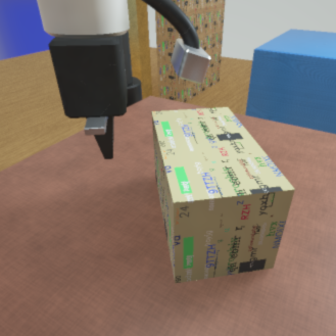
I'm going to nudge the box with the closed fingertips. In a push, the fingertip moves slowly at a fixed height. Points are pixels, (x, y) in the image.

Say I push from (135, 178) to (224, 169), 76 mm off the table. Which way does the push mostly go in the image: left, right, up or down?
right

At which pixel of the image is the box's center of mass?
(205, 181)

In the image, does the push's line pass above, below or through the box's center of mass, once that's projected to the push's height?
Below it

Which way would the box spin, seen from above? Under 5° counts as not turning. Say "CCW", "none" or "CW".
CCW
